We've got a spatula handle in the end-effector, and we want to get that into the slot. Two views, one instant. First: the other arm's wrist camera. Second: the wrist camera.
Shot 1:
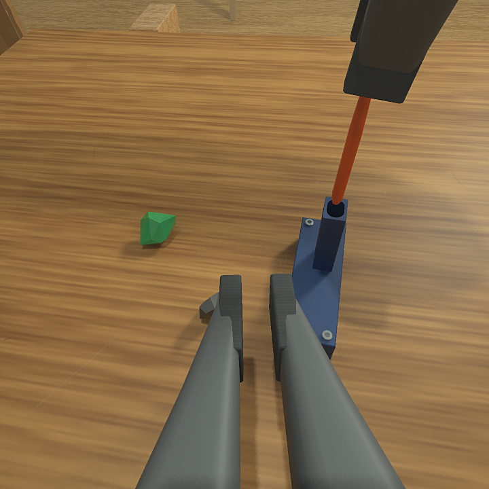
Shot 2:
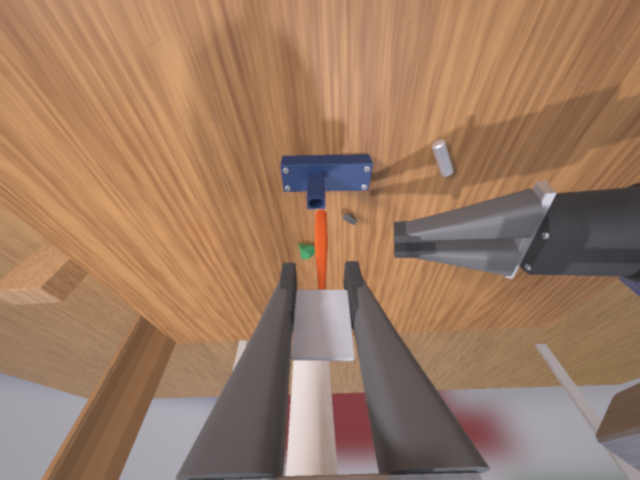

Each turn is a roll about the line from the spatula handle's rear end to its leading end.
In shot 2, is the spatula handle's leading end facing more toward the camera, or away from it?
Away
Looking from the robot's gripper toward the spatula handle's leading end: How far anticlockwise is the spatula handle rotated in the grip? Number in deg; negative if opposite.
-0.1
